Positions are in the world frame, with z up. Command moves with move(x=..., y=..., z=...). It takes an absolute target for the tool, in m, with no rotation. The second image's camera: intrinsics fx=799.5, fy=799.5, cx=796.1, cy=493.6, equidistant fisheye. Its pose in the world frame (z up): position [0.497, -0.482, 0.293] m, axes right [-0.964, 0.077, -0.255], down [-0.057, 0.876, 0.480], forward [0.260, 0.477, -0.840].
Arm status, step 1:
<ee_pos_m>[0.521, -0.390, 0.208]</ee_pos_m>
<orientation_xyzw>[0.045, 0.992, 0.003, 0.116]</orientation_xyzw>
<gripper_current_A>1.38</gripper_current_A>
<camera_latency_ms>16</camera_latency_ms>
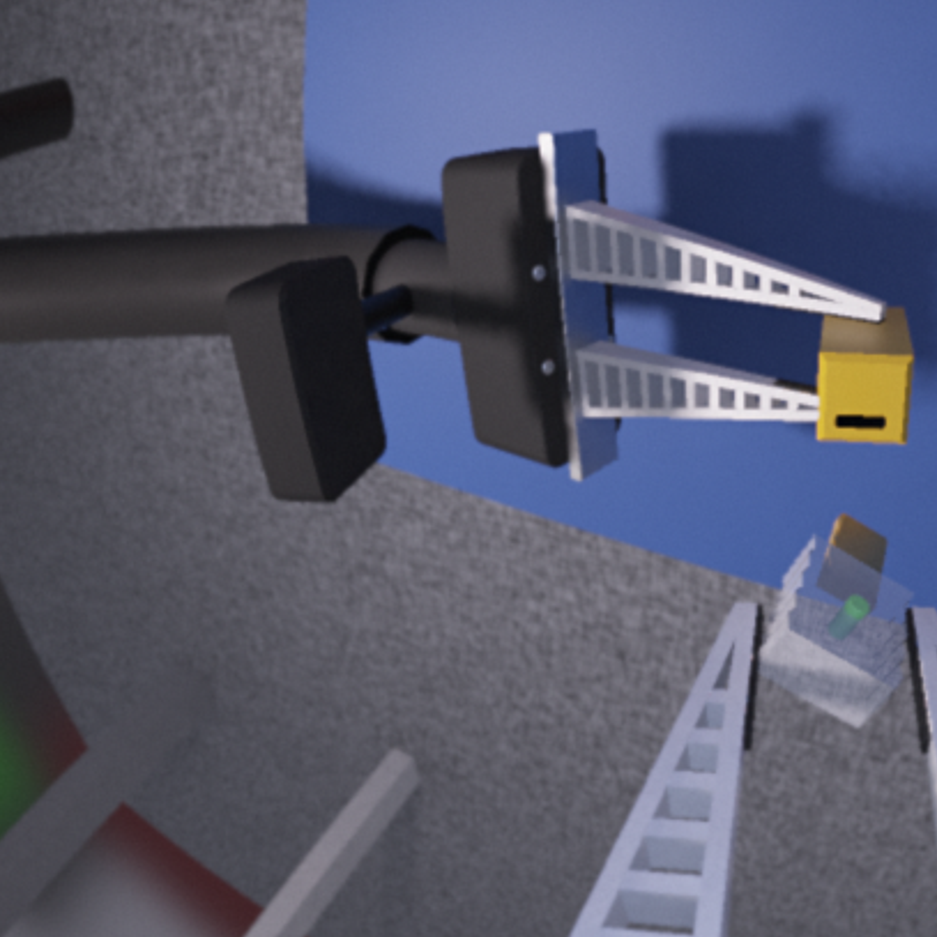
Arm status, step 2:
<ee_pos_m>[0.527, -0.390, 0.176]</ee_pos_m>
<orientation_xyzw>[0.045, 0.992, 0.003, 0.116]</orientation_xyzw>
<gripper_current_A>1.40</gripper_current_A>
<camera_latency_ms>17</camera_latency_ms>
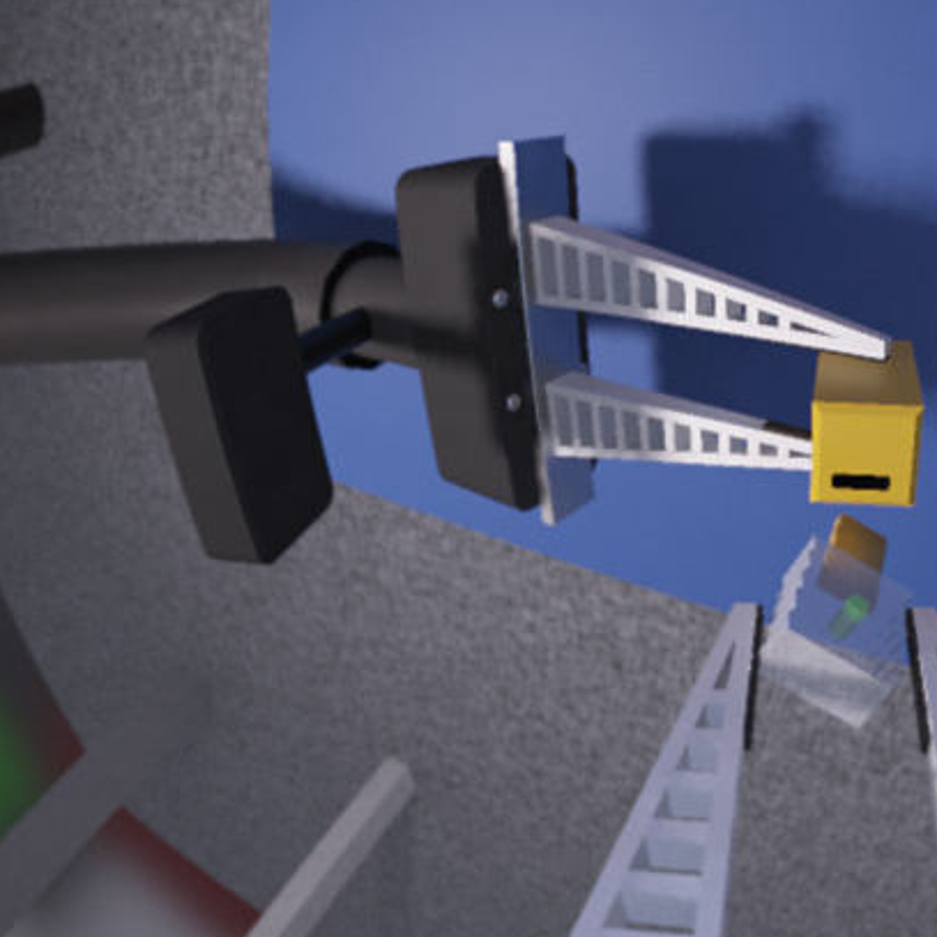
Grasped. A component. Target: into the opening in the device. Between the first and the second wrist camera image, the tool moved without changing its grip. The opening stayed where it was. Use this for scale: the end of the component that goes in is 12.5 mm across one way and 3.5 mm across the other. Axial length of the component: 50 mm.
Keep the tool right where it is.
move(x=0.527, y=-0.390, z=0.176)
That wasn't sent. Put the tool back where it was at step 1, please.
move(x=0.521, y=-0.390, z=0.208)
